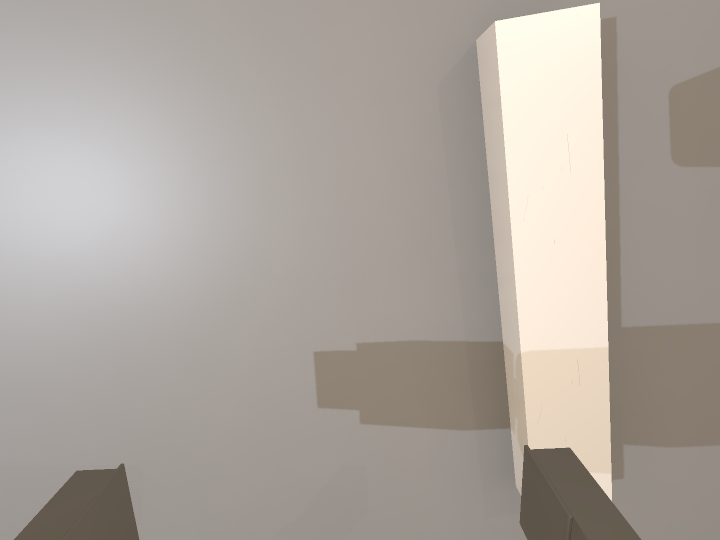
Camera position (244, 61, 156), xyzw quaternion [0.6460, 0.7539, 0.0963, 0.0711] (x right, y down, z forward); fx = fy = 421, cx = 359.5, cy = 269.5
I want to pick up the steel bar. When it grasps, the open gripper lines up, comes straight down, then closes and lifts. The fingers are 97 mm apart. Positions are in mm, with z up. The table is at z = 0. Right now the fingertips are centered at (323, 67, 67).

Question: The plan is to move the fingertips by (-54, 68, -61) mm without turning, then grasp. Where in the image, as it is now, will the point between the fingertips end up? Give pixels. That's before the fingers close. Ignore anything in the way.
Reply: (540, 269)

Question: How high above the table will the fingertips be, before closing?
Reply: 6 mm

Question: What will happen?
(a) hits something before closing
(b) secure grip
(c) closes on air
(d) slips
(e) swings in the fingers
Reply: b

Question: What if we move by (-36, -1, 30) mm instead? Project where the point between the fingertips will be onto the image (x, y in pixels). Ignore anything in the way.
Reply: (343, 447)

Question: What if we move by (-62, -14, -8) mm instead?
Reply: (306, 239)

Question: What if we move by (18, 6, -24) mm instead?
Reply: (343, 487)
